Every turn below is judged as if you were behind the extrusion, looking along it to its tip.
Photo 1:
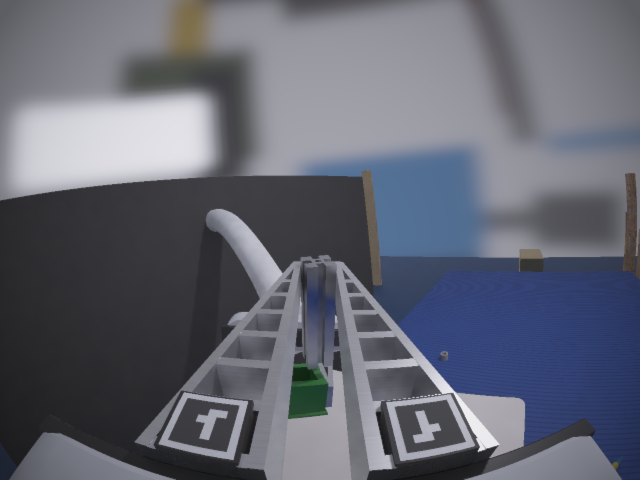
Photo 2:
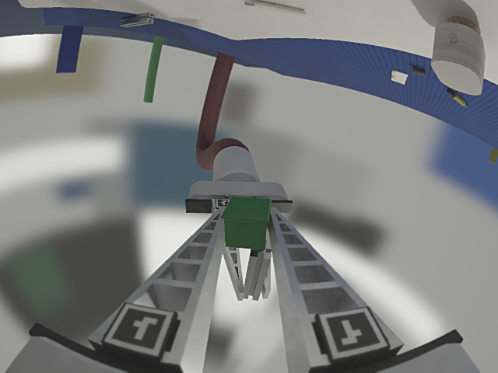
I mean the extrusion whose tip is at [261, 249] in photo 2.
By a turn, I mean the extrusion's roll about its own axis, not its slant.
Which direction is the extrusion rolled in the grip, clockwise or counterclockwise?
Counterclockwise
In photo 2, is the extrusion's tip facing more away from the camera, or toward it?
Toward
